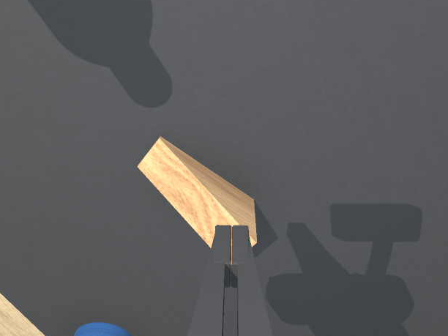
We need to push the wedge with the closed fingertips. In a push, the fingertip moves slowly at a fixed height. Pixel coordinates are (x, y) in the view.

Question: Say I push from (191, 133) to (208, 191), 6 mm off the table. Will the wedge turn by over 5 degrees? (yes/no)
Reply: yes
